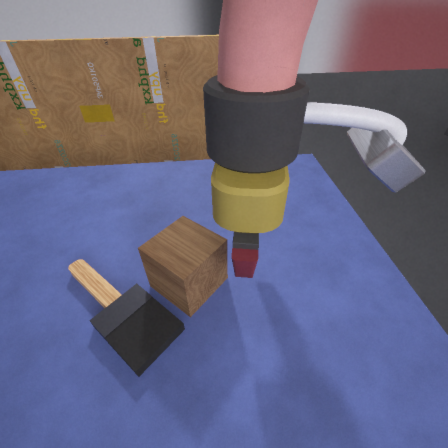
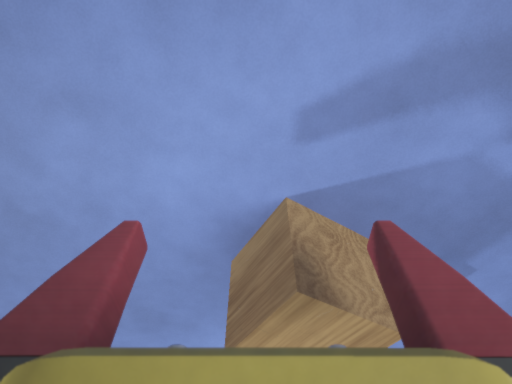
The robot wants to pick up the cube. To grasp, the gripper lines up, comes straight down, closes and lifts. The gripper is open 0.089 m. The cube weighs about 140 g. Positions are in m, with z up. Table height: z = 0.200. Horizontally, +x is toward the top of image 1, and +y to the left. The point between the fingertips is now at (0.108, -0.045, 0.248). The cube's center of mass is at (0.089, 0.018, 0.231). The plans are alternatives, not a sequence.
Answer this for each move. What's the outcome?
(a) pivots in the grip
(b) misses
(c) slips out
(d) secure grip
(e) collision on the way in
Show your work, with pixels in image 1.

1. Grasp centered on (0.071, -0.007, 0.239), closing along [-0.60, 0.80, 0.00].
Open fingertips: (169, 296) and (244, 251)
Their height above the table: 0.039 m
Way in: clear.
The fingers overlap it by 0.023 m from their tips.
They meet a corner or a slope.
That's too steep for friction to hold.
Answer: c

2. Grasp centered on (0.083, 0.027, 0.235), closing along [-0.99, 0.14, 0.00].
Open fingertips: (163, 304) and (187, 236)
Their height above the table: 0.035 m
Way in: a finger hits the cube at (179, 217).
Answer: e

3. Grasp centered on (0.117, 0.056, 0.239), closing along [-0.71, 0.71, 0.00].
Open fingertips: (117, 261) and (185, 221)
Their height above the table: 0.039 m
Way in: clear.
Between the pads: nothing. They close 0.004 m to the side of it.
Answer: b

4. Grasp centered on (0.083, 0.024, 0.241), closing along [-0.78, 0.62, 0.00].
Open fingertips: (143, 291) and (208, 237)
Their height above the table: 0.041 m
Way in: clear.
The fingers overlap it by 0.020 m from their tips.
Width at the pads: 0.061 m
Once gripped, the pads press on it head-on.
Weight: about 140 g
Center of mass: (186, 264), 0.002 m horizontally from the middle of where it's gripped
The pads can hold that.
Answer: d

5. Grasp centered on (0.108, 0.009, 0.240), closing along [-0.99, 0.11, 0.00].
Open fingertips: (187, 278) and (203, 218)
Their height above the table: 0.040 m
Way in: a finger hits the cube at (191, 264).
Answer: e

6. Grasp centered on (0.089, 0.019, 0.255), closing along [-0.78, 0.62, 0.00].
Open fingertips: (147, 276) and (212, 224)
Their height above the table: 0.055 m
Way in: clear.
The fingers overlap it by 0.007 m from their tips.
Width at the pads: 0.061 m
Once gripped, the pads press on it head-on.
Weight: about 140 g
Center of mass: (186, 264), 0.001 m horizontally from the middle of where it's gripped
The pads can hold that.
Answer: d
